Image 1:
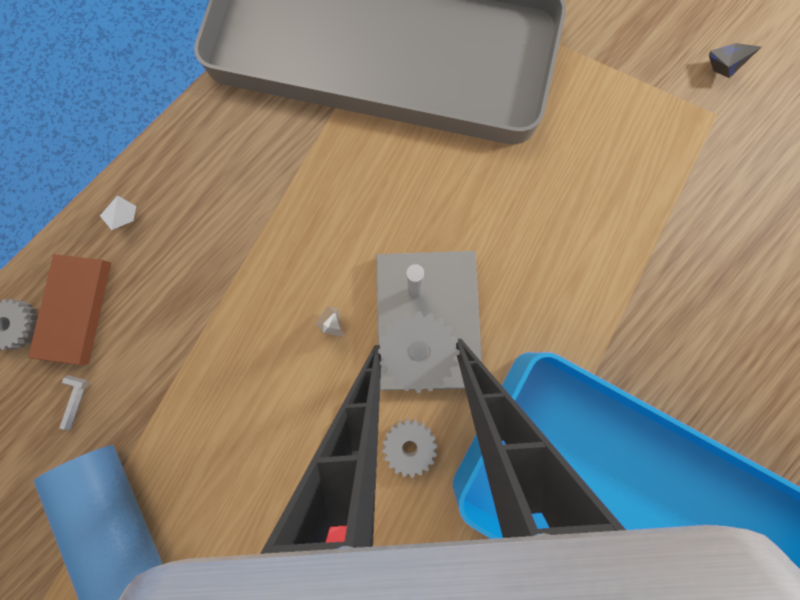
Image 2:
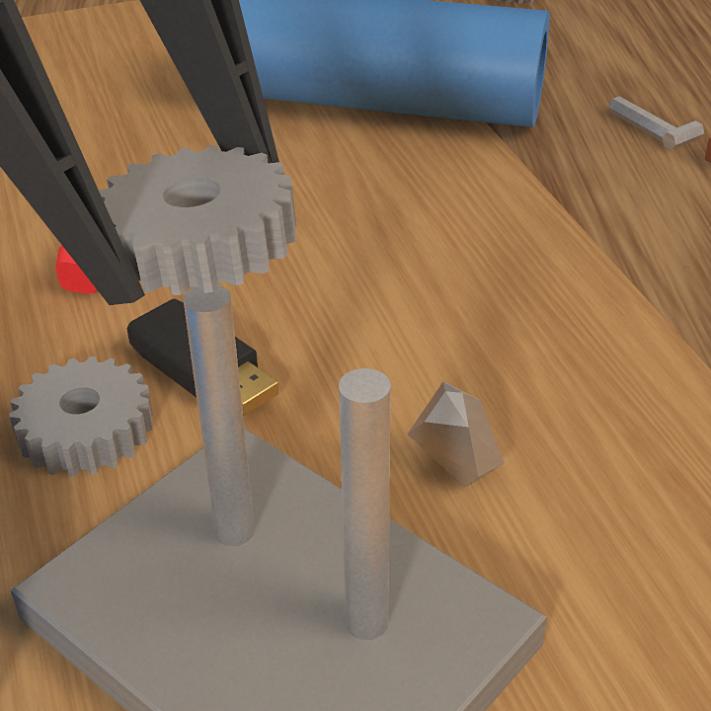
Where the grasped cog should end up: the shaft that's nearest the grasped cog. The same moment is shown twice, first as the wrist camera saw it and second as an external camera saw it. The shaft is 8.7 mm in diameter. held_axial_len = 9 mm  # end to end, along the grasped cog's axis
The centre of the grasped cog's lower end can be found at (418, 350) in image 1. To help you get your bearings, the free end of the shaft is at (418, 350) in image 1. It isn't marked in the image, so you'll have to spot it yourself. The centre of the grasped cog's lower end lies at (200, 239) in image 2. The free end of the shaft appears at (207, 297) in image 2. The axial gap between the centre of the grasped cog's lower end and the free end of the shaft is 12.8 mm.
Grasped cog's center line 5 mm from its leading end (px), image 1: (418, 351)
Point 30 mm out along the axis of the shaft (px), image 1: (419, 350)
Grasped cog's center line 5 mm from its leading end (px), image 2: (195, 214)
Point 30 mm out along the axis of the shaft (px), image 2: (190, 154)
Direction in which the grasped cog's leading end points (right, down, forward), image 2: [0.07, 0.79, 0.61]
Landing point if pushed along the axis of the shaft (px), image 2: (207, 297)
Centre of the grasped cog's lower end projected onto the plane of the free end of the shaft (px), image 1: (418, 350)

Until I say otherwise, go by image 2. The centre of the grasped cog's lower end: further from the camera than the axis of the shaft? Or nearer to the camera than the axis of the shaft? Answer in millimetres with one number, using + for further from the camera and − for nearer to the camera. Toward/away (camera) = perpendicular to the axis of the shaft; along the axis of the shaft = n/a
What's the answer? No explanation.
0.0

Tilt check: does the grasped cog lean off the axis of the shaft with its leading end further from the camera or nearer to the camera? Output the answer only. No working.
Nearer

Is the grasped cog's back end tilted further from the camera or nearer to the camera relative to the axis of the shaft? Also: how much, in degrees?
3° further

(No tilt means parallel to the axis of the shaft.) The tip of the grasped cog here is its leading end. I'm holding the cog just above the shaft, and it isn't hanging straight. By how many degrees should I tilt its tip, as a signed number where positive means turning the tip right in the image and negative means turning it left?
-3°

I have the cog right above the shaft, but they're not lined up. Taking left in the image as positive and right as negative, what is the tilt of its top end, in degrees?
3°
